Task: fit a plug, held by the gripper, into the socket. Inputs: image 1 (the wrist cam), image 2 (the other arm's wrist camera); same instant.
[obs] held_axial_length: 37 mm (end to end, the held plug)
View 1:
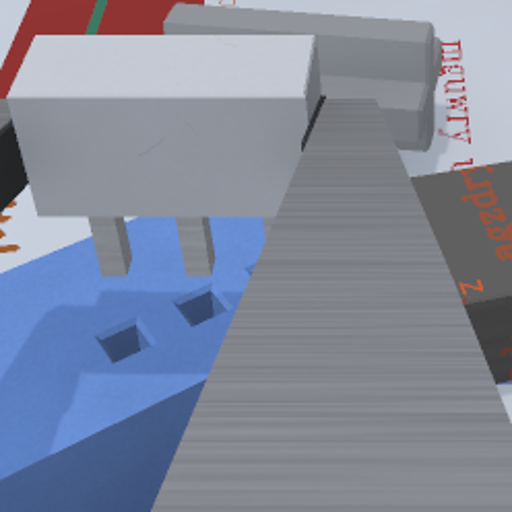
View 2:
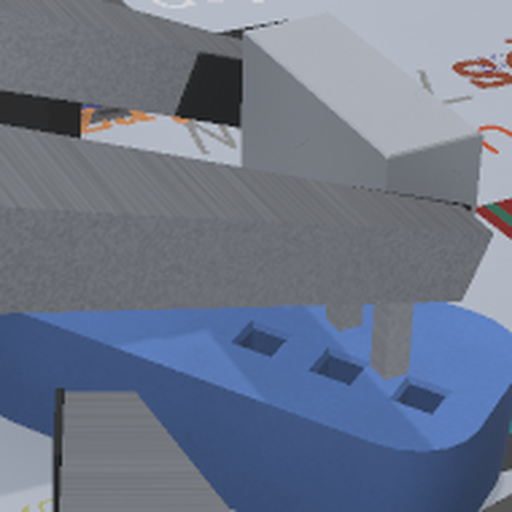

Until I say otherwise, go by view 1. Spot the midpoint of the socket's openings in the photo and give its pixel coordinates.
[202, 304]
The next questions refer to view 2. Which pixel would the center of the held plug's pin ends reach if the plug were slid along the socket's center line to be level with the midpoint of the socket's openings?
[336, 370]
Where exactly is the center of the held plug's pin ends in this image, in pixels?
[343, 321]
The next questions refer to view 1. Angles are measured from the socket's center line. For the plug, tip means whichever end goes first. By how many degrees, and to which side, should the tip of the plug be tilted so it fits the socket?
1.7° to the left
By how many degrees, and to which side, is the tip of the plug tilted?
1.7° to the right
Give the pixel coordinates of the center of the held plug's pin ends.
[200, 267]
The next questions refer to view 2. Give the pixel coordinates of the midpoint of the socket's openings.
[340, 366]
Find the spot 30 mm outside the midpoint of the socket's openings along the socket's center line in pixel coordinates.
[366, 178]
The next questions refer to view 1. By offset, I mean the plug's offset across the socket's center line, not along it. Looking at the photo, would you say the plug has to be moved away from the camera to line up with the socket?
Yes
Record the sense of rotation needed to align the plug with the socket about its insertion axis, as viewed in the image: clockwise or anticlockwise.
anticlockwise
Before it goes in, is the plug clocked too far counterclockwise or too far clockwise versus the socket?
clockwise
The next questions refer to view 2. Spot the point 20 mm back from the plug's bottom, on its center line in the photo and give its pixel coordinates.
[350, 195]
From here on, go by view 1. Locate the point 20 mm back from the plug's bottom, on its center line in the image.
[183, 163]
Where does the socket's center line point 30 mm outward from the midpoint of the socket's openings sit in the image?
[181, 141]
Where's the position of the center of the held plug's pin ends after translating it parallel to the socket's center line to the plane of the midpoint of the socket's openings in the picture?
[206, 309]
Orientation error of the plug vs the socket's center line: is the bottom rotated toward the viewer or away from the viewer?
away
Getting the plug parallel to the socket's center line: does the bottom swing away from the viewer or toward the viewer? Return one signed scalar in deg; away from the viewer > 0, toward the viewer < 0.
-3.9
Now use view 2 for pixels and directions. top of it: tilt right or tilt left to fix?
right
